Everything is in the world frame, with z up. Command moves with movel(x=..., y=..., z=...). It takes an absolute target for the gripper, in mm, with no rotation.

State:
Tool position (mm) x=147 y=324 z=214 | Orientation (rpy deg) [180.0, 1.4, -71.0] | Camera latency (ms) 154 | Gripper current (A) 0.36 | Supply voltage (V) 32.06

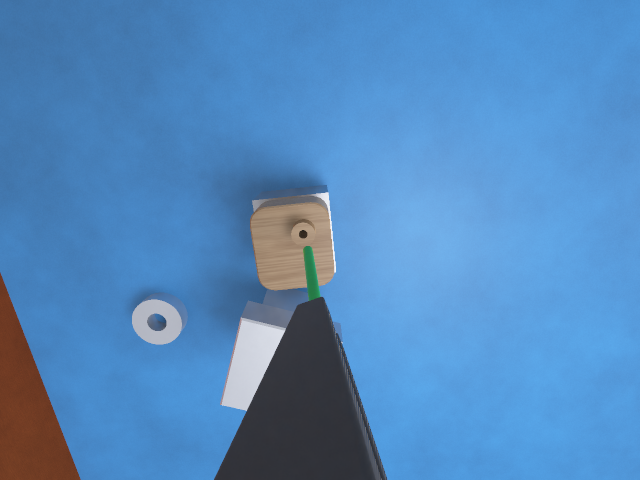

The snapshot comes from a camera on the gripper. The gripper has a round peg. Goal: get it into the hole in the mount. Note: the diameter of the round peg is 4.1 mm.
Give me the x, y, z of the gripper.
x=147 y=324 z=214
